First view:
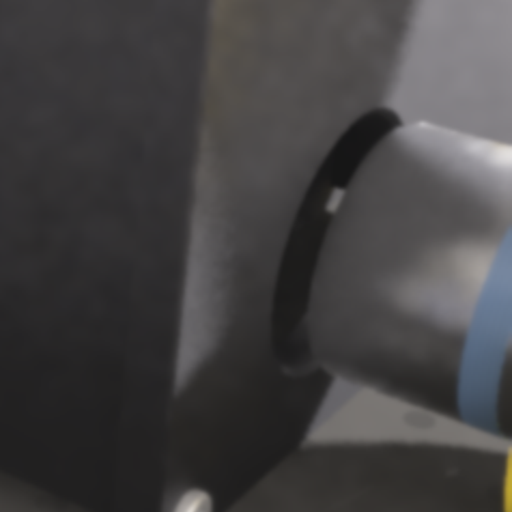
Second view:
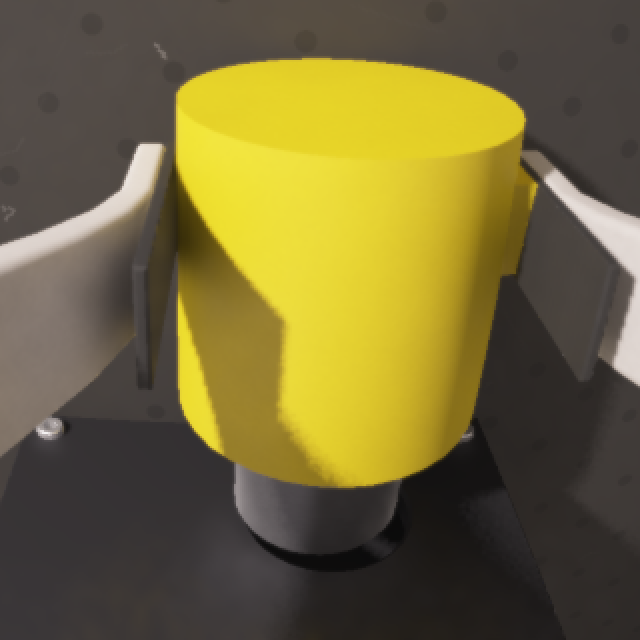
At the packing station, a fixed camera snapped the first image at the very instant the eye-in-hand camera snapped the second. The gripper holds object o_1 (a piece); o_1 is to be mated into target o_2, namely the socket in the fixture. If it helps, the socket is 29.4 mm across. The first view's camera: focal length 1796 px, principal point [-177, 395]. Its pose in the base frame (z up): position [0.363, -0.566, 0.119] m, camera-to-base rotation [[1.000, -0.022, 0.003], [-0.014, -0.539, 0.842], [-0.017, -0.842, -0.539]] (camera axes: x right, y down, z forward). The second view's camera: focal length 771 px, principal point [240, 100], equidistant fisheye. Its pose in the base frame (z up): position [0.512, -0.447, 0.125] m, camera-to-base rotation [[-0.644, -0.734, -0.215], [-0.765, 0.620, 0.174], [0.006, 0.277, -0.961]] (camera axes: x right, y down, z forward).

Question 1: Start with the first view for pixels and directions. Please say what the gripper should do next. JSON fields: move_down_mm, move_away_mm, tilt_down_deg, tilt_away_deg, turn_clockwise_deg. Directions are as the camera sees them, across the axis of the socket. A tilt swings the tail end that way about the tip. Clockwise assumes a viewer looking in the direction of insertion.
{"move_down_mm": 0.5, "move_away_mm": -2.6, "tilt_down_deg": 0, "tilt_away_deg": 0, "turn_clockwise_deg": 0}
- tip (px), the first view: [369, 248]
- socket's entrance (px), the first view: [342, 244]
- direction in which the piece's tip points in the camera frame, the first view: [-0.76, -0.34, 0.56]
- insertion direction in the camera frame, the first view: [-0.76, -0.34, 0.56]
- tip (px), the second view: [315, 498]
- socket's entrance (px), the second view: [328, 509]
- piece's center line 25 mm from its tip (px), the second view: [326, 392]
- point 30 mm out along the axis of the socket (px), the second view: [344, 381]
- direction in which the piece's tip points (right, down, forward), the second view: [-0.02, 0.96, 0.28]
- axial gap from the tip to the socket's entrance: 2.2 mm
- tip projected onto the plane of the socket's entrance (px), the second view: [314, 506]
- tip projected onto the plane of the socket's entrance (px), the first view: [351, 242]
